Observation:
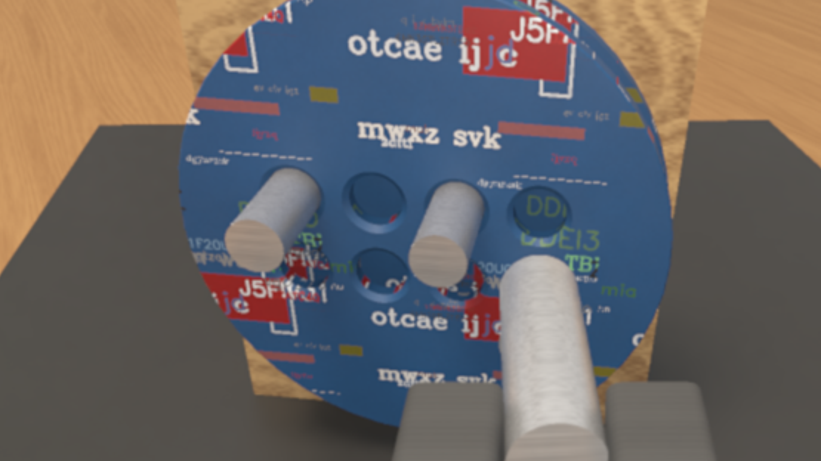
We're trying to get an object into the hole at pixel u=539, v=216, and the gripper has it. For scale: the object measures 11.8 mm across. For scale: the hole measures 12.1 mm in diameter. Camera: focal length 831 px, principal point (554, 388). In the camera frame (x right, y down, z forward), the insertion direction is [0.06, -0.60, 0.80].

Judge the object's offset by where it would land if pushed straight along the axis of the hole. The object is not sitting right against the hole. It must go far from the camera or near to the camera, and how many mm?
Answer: Far from the camera, by 18 mm.
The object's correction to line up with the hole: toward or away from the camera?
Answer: Away
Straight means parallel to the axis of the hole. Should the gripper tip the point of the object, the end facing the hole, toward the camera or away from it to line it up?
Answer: Toward the camera
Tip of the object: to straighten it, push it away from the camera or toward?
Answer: Toward
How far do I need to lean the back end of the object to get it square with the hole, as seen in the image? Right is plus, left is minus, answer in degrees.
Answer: -7°
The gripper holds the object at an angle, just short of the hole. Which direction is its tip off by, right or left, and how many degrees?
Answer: Left, 7 degrees
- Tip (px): (538, 290)
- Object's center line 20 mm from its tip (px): (546, 363)
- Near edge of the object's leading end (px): (544, 255)
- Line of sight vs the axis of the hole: 26 deg
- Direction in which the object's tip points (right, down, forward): [-0.07, -0.58, 0.81]
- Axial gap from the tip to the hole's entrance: 62 mm
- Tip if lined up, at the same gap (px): (510, 380)
